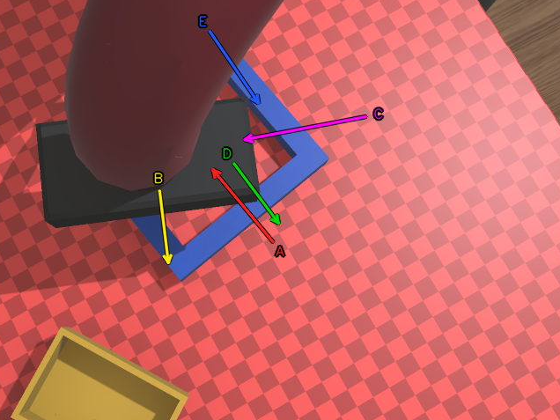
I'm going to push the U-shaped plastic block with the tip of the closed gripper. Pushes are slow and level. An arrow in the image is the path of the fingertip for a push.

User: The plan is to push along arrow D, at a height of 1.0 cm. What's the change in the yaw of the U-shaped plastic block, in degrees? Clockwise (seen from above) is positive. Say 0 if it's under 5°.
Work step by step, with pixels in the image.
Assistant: The push goes from (234, 163) to (278, 222).
In the image, it goes mostly down.
The center of mass is at (222, 180).
The push's line passes right of the center of mass.
Pushing down, right of the center of mass, turns it clockwise.
Answer: 16
